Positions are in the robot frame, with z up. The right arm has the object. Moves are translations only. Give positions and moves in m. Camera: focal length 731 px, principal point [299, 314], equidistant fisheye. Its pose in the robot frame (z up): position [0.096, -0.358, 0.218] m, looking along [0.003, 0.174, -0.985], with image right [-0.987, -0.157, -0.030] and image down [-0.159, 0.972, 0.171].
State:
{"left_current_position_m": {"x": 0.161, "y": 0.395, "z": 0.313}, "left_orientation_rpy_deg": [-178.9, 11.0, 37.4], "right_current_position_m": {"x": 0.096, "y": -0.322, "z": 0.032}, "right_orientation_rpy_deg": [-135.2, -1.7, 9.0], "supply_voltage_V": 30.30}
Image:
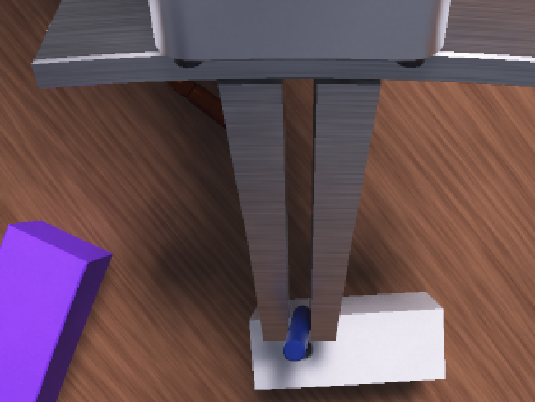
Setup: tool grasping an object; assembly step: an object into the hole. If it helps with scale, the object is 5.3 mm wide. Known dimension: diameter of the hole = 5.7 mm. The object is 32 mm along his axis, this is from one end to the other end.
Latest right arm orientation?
[-135.2, -1.7, 9.0]
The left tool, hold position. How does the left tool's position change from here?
{"x": 0.000, "y": 0.000, "z": 0.000}
